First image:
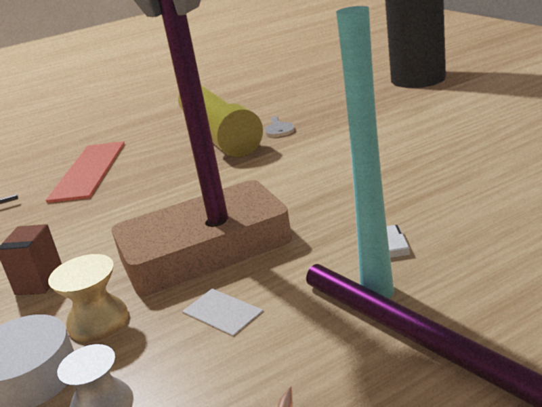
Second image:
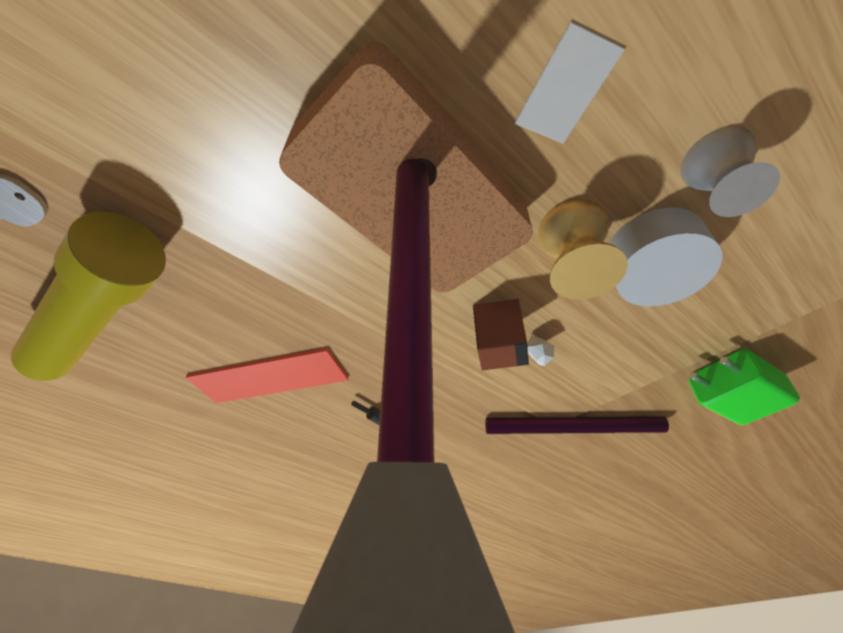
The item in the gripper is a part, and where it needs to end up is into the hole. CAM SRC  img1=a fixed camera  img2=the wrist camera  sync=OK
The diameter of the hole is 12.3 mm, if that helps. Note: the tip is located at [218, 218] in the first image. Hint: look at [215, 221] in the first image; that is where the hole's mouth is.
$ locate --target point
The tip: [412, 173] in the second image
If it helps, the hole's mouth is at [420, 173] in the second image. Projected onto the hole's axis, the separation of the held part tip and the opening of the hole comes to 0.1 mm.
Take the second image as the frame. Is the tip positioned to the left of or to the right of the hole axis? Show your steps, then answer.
Tip at [412, 173], hole at [420, 173]
Gap along the axis ≈ 0.1 mm
Pushed straight in, it lands at [412, 173]
Its miss has a component of 7.9 px to the left
Scale that way ≈ 2.75 px/mm
Offset = 7.9 / 2.75 = 2.9 mm
So: Left
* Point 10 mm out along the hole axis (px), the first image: [212, 205]
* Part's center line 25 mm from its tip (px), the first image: [209, 178]
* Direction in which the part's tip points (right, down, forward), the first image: [0.15, 0.87, 0.46]
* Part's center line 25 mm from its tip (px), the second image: [411, 214]
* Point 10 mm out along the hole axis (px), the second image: [420, 189]
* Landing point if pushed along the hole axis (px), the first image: [218, 218]
